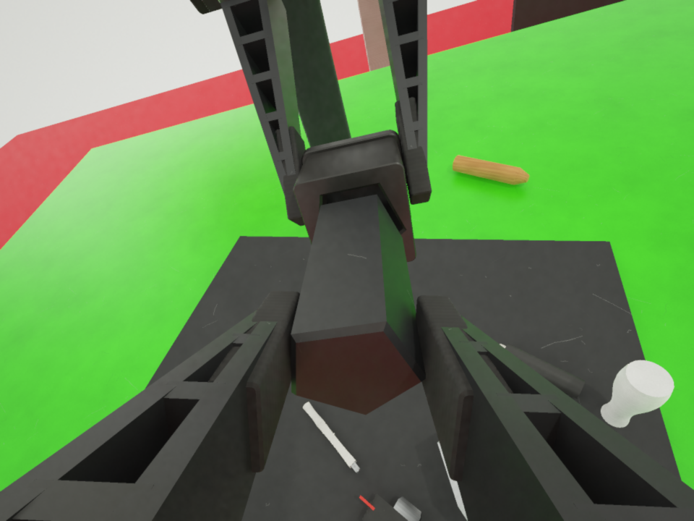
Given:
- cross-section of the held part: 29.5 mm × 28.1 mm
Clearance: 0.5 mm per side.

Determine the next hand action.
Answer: It's lined up and straight, so push it straight in.

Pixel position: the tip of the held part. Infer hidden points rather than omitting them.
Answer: (356, 231)

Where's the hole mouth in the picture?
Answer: (358, 225)

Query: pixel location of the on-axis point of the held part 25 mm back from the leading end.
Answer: (355, 276)

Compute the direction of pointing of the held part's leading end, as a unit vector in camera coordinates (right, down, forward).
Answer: [0.04, -0.57, 0.82]

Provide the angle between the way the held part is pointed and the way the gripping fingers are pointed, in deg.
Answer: 19

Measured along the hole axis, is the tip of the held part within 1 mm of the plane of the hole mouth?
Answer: No

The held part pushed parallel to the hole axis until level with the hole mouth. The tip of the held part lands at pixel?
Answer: (356, 224)

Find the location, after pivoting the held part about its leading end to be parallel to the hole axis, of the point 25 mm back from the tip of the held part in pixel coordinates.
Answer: (355, 276)

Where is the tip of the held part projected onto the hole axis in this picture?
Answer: (357, 232)
